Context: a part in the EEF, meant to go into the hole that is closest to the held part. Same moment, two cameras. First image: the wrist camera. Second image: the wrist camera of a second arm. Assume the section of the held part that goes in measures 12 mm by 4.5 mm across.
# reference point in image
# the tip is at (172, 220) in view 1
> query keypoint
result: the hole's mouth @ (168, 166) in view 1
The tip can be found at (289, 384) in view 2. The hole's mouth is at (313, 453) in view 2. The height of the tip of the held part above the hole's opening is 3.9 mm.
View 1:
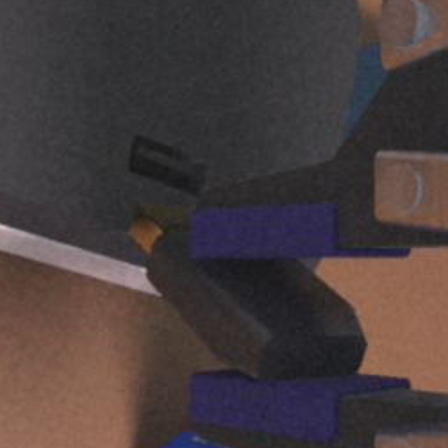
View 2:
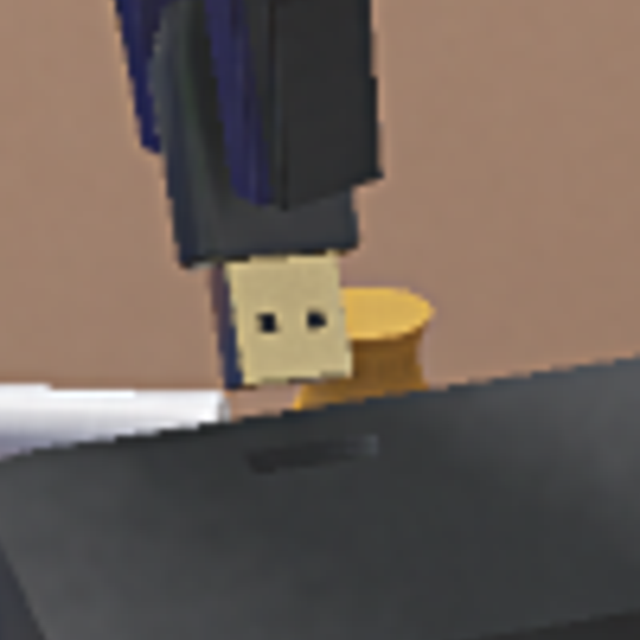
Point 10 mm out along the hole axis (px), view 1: (212, 158)
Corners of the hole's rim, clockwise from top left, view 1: (134, 133), (207, 162), (200, 197), (126, 170)
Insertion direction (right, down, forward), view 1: [-0.62, 0.02, 0.78]
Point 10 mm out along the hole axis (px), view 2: (309, 354)
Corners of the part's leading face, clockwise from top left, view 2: (223, 393), (245, 386), (355, 375), (332, 381)
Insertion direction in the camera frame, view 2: [0.04, 0.89, 0.45]
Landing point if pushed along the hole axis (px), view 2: (291, 421)
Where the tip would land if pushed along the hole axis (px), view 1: (156, 221)

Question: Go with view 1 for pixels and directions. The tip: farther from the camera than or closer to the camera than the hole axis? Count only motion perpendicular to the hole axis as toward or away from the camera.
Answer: Closer

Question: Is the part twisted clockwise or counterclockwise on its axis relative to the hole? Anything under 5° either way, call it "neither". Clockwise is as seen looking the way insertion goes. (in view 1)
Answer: Counterclockwise

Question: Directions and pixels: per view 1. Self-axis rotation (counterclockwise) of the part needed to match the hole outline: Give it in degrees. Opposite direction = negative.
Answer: -14

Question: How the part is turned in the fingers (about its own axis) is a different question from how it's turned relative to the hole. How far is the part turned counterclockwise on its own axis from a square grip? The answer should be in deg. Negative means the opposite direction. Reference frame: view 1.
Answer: -2

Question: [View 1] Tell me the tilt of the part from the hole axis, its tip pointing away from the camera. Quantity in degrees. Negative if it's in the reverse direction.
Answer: 13

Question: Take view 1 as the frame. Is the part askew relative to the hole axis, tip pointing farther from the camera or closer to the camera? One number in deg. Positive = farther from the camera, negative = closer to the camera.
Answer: 13

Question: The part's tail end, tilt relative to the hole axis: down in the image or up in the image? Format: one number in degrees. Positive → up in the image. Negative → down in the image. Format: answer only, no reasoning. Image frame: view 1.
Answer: -25

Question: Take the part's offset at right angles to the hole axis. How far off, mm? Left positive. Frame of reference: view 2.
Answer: 2.0 mm

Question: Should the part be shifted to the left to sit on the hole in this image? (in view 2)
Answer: No

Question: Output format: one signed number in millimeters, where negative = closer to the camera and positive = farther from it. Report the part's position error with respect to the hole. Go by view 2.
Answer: 7.8

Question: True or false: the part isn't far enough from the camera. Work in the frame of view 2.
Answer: False

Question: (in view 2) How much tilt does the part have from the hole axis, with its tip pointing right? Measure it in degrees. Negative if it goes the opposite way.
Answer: 6

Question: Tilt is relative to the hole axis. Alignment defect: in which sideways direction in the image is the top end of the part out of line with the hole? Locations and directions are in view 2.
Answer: Left
